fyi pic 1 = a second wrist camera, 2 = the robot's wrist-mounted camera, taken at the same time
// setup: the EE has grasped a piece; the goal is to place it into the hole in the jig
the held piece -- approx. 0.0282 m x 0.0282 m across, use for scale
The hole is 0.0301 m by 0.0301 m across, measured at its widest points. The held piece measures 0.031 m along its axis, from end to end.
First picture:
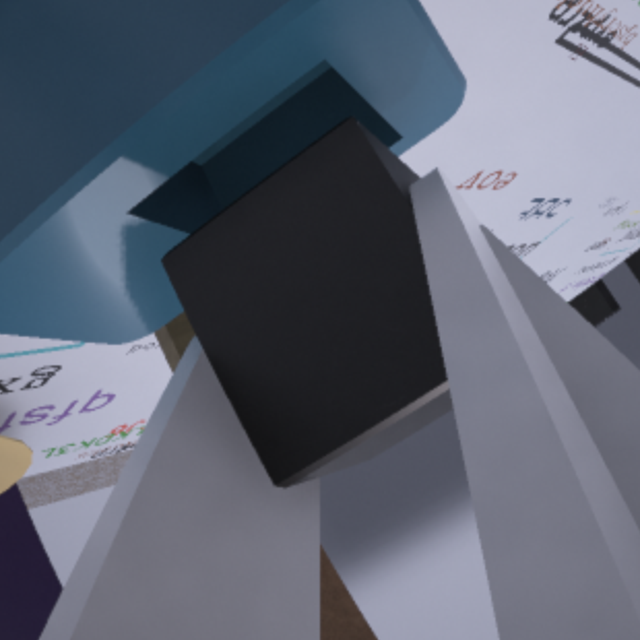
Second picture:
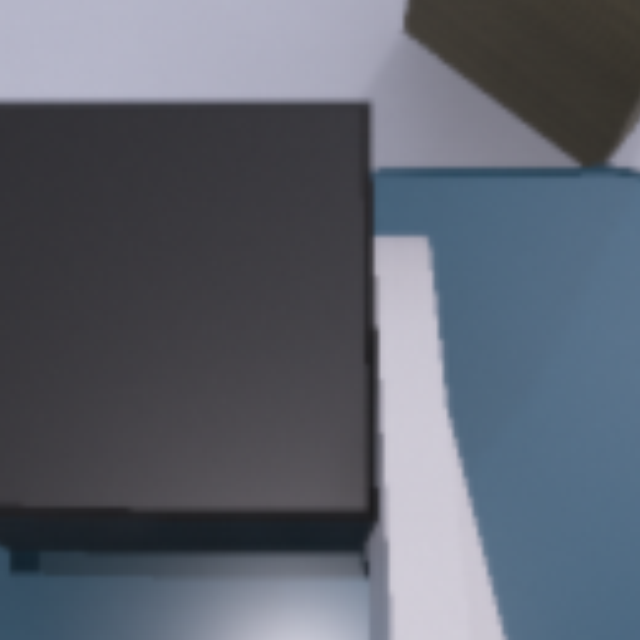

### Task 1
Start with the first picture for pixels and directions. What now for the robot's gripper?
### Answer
It's lined up and straight, so push it straight in.
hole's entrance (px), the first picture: (277, 171)
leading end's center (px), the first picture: (301, 211)
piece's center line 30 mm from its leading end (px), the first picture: (420, 414)
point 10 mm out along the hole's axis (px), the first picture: (312, 232)
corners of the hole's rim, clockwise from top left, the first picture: (126, 213), (324, 59), (403, 137), (245, 251)
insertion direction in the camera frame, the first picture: [-0.50, -0.80, 0.33]
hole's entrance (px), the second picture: (190, 401)
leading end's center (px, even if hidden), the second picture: (186, 383)
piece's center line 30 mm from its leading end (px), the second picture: (158, 305)
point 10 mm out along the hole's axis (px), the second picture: (183, 382)
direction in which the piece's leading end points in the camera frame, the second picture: [-0.01, 0.41, 0.91]
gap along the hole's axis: 6.5 mm
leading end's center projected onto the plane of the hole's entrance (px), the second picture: (191, 396)
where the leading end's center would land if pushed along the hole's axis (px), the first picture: (278, 172)
